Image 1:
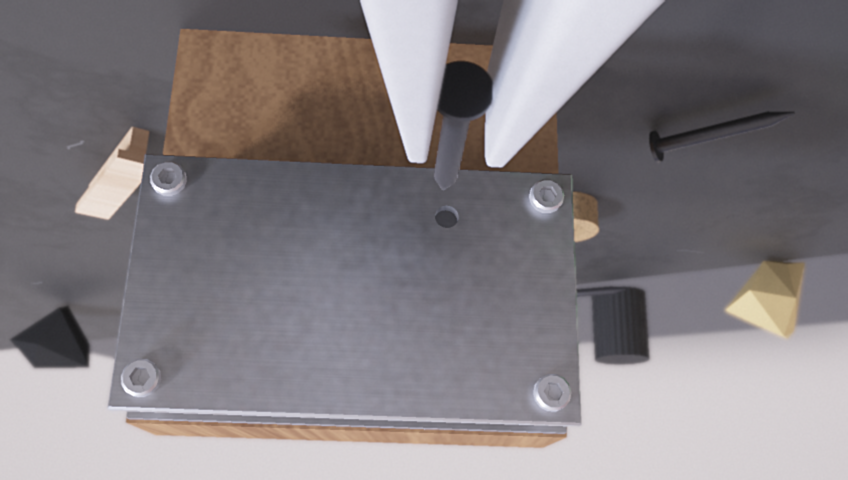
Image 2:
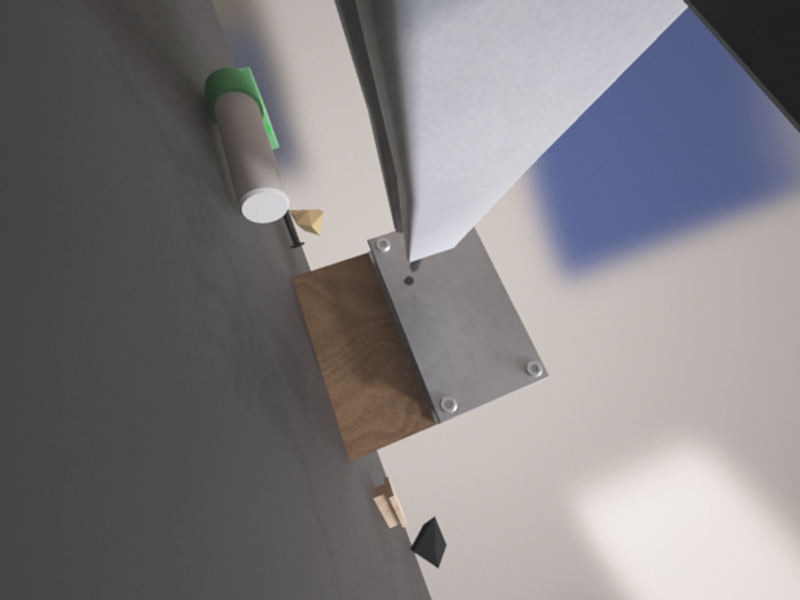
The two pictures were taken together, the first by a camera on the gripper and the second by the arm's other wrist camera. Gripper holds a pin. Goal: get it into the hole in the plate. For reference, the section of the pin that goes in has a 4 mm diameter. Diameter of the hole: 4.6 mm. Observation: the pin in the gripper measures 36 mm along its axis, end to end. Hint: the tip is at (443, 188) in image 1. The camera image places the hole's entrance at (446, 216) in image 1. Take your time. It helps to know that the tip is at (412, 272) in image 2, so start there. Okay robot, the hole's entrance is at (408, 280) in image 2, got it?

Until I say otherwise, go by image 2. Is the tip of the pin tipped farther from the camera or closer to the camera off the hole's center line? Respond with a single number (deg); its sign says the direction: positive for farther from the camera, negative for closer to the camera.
0

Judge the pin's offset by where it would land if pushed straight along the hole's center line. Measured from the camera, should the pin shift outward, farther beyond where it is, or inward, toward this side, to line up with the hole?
Outward

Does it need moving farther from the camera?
Yes.

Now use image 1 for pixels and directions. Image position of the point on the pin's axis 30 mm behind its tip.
(458, 109)

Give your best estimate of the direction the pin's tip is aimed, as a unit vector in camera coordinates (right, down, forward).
[-0.04, 0.31, 0.95]

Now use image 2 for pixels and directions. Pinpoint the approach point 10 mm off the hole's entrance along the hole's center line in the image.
(410, 271)

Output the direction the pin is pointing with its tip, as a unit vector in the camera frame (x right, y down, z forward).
[-0.08, 0.32, 0.95]

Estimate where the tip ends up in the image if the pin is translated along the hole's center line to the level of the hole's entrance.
(410, 284)

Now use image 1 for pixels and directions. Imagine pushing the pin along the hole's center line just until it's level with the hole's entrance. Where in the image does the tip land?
(436, 216)

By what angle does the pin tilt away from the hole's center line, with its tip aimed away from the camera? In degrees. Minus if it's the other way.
1
